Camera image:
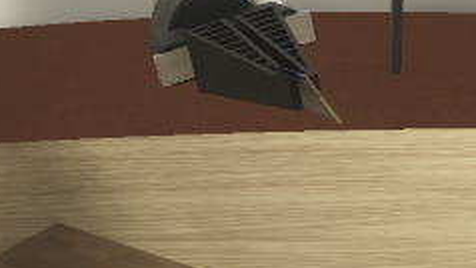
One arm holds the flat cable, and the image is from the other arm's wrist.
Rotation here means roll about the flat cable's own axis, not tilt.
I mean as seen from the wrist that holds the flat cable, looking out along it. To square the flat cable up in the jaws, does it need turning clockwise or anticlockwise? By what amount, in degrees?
24° anticlockwise
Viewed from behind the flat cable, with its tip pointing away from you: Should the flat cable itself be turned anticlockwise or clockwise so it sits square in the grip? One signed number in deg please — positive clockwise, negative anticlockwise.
-24
